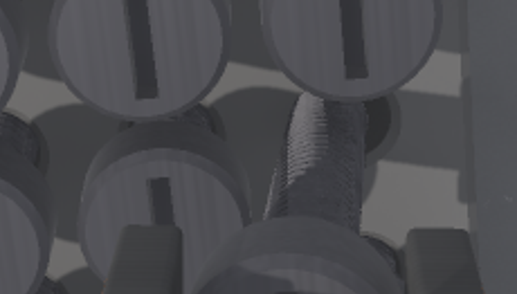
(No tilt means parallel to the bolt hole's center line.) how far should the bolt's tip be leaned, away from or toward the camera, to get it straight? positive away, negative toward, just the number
-5.4°
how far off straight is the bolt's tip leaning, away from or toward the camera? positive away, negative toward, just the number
+5.4°
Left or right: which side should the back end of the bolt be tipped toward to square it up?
Right
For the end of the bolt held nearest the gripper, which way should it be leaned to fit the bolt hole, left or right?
right
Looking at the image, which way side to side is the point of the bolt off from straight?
Right
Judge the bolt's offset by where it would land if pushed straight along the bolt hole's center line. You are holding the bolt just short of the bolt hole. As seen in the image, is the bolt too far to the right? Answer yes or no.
No
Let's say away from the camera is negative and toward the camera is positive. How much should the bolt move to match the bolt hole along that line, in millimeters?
-1.4 mm
